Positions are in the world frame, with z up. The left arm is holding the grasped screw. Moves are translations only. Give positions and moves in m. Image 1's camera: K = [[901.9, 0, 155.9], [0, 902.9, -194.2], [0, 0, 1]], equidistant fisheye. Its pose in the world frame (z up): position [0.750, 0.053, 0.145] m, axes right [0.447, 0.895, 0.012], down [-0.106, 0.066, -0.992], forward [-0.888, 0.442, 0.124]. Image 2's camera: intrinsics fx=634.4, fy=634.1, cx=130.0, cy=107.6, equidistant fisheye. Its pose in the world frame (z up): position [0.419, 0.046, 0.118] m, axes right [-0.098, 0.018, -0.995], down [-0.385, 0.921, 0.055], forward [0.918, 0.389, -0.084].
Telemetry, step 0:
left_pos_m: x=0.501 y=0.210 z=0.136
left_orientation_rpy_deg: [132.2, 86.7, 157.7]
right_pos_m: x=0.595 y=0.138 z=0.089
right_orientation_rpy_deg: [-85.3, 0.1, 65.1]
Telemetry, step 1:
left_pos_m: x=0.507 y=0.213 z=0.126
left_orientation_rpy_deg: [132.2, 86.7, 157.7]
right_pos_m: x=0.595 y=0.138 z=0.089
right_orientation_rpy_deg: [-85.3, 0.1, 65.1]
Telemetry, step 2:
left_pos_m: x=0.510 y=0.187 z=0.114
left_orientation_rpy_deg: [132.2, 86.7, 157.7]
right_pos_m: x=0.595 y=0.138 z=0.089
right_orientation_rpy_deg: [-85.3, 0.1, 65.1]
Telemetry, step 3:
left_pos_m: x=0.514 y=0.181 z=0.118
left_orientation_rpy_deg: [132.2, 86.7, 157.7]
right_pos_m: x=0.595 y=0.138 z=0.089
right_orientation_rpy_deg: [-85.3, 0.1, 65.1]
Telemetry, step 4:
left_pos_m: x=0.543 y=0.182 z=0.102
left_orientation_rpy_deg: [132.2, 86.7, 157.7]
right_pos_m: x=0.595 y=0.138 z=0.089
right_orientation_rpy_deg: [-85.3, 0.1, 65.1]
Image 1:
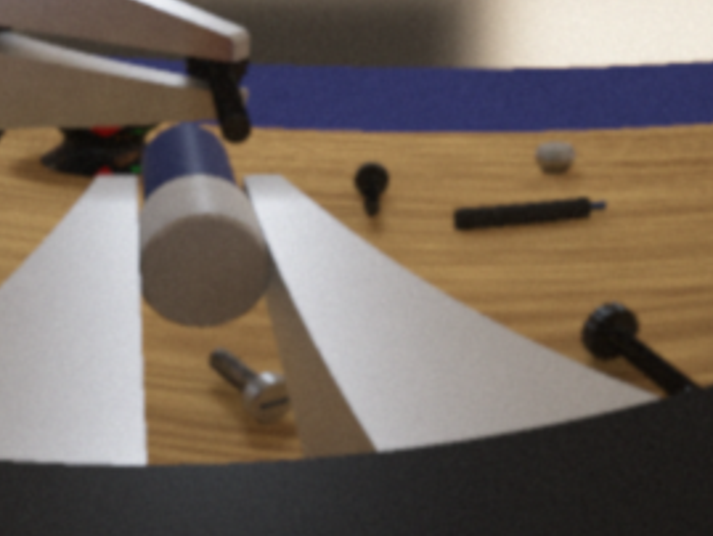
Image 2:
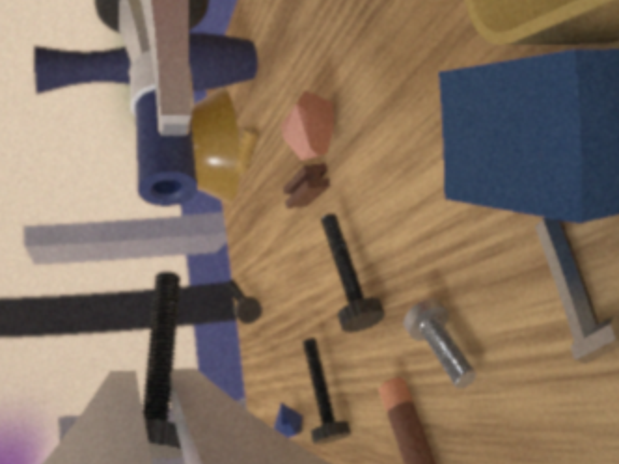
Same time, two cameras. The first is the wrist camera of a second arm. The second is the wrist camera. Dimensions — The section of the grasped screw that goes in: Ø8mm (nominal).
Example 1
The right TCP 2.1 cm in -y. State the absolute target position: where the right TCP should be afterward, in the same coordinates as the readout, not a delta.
x=0.595 y=0.117 z=0.089
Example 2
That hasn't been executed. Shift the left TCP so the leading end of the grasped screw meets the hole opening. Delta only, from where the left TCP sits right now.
x=0.015 y=-0.022 z=-0.002
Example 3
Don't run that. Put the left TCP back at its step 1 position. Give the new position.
x=0.507 y=0.213 z=0.126
